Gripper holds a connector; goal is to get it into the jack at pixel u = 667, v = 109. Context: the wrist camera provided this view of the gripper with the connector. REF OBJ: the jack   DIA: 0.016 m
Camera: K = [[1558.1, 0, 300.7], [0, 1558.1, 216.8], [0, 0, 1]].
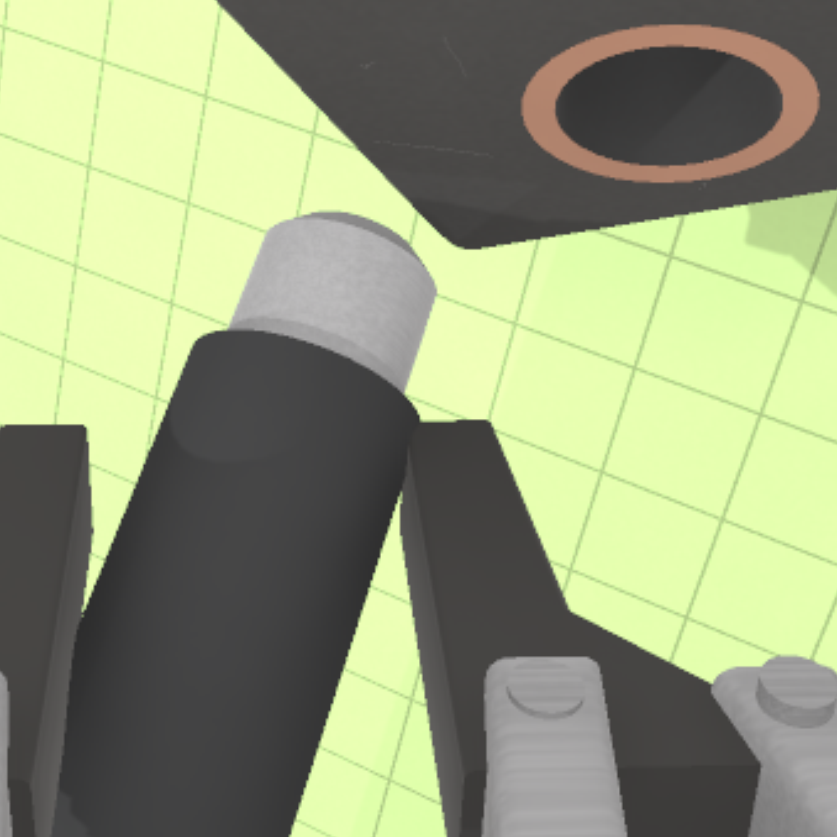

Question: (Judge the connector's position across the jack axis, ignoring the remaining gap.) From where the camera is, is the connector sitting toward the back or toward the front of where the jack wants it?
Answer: back
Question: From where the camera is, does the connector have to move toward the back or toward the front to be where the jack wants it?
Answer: front
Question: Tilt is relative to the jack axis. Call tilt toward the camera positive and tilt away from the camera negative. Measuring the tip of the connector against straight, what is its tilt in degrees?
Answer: -1.8°
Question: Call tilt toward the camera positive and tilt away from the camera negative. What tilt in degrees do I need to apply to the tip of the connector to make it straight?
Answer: +1.8°
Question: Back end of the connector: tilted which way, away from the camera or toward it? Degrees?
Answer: Toward the camera, 1.8°
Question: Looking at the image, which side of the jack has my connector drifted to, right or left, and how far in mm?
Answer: Left, 23.5 mm
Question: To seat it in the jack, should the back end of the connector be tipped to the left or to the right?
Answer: right
